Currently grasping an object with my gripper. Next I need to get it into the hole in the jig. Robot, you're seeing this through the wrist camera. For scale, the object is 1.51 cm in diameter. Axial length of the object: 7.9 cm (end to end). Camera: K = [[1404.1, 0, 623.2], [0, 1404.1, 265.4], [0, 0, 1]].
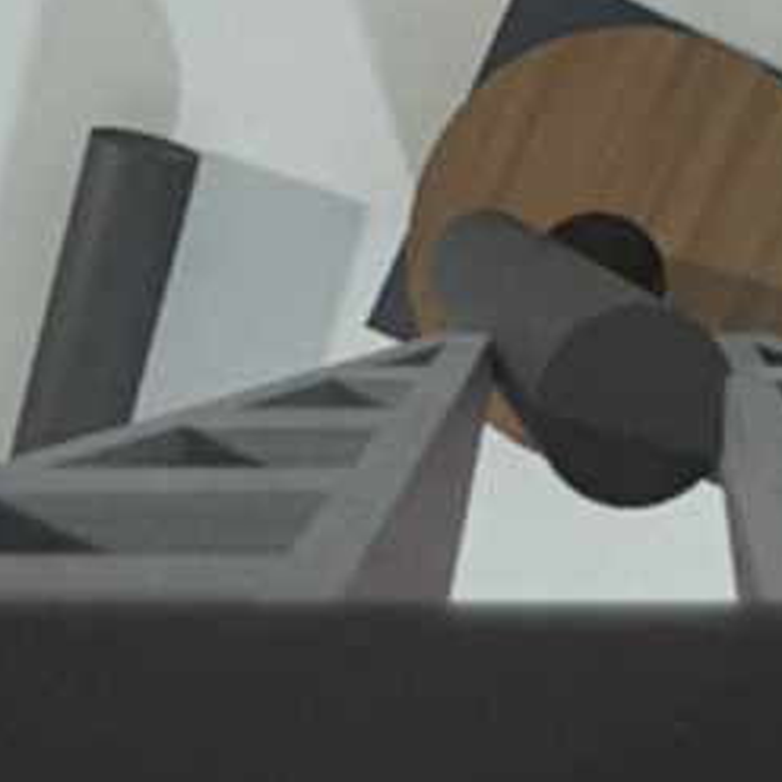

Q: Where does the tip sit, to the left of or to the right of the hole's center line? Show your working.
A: Tip at (485, 269), hole at (597, 280)
Gap along the axis ≈ 11.4 mm
Pushed straight in, it lands at (493, 255)
Its miss has a component of 103.3 px to the left
Scale that way ≈ 7.47 px/mm
Offset = 103.3 / 7.47 = 13.8 mm
So: Left

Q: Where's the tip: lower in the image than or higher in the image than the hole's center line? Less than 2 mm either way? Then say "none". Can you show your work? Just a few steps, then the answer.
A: Tip at (485, 269), hole at (597, 280)
Gap along the axis ≈ 11.4 mm
Pushed straight in, it lands at (493, 255)
Its miss has a component of 25.1 px toward the top of the picture
Scale that way ≈ 7.37 px/mm
Offset = 25.1 / 7.37 = 3.4 mm
So: Higher

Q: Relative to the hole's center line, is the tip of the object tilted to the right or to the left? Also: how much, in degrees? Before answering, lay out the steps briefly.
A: Tip at (485, 269)
50 mm back along its center line: (560, 338)
If it were straight, that would be at (431, 358)
The difference has a component of 128.4 px to the right
At about 11.0 px/mm, that's 128.4 / 11.0 = 11.7 mm
Its rear end leans asin(11.7 / 50) = 14° that way, so its tip points to the left
So: Left, 14°

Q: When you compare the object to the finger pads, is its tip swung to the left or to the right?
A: Left

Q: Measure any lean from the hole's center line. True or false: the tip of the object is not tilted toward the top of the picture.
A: True

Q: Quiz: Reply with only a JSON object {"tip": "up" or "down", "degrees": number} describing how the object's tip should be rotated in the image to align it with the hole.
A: {"tip": "up", "degrees": 2}

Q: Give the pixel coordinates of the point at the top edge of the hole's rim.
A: (596, 211)

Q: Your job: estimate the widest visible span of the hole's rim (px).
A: 139 px

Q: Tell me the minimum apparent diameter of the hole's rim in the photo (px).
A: 136 px

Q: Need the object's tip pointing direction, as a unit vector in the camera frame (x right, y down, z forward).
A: [-0.23, -0.12, 0.96]

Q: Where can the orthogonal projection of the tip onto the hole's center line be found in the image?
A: (595, 295)
